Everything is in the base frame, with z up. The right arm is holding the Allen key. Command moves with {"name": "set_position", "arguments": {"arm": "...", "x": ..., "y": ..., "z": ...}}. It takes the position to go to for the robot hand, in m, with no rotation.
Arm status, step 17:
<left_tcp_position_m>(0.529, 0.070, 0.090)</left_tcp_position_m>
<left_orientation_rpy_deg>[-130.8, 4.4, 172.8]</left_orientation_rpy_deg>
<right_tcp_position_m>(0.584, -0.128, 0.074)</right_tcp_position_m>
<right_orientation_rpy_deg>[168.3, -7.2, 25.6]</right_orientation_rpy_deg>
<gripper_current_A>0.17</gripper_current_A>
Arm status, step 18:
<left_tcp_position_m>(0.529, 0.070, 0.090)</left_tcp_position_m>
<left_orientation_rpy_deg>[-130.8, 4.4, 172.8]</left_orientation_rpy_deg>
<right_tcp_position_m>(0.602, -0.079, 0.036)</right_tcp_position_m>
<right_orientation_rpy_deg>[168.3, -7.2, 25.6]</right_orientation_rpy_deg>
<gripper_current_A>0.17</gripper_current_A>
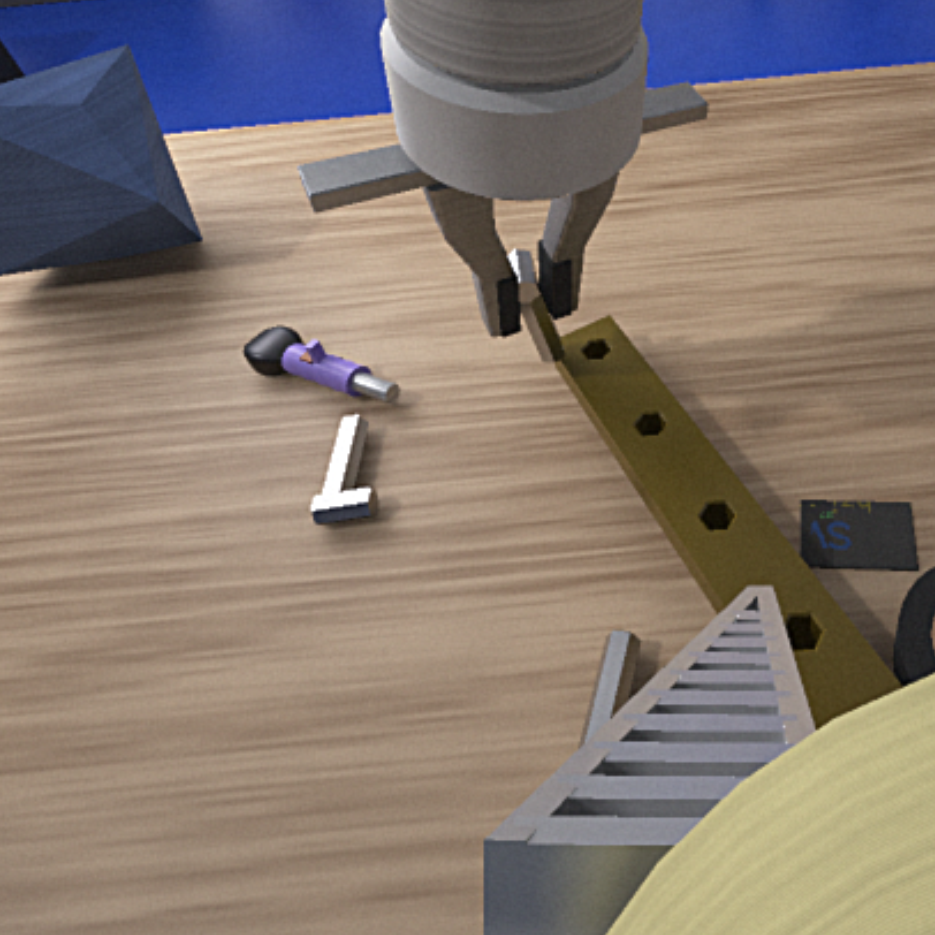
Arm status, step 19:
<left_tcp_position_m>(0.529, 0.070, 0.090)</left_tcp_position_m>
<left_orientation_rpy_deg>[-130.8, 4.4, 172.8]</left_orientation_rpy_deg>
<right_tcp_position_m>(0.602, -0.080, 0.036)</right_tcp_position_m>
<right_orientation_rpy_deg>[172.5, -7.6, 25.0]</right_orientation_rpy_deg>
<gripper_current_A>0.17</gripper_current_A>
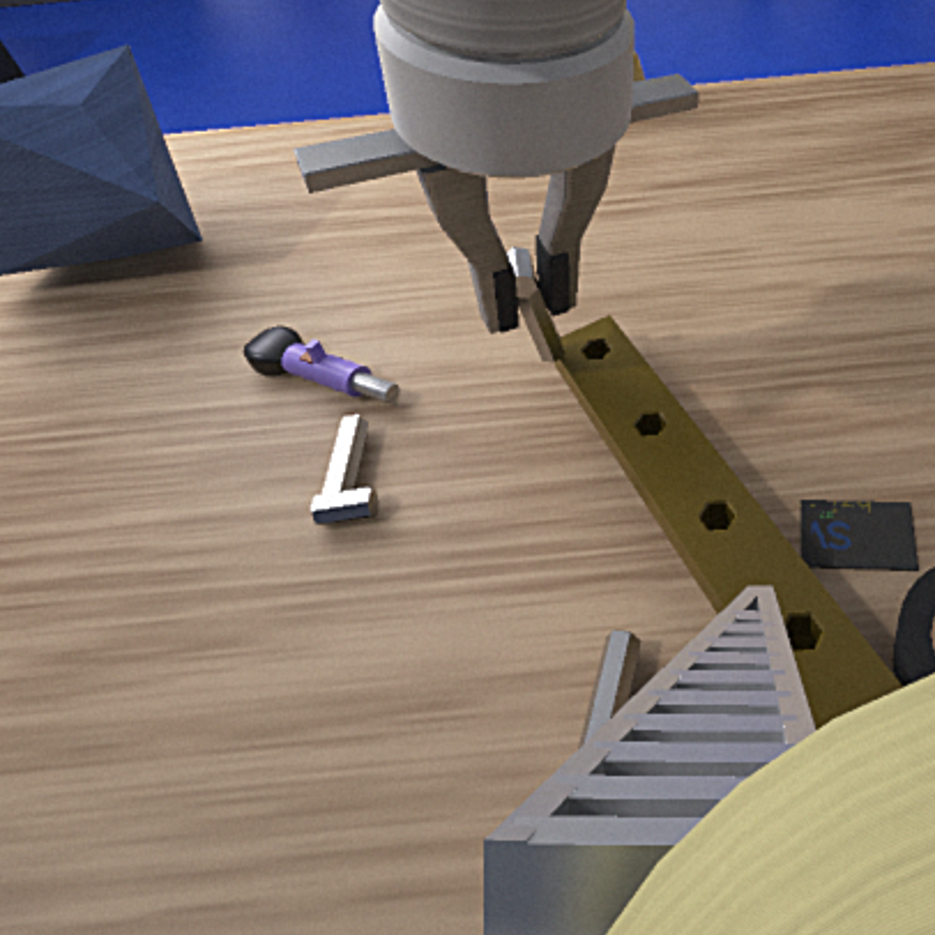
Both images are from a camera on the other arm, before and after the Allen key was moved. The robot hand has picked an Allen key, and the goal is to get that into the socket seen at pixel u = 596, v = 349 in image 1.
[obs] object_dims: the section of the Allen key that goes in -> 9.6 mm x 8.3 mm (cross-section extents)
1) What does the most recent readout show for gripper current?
0.17 A
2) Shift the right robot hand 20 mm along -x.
{"name": "set_position", "arguments": {"arm": "right", "x": 0.582, "y": -0.080, "z": 0.036}}
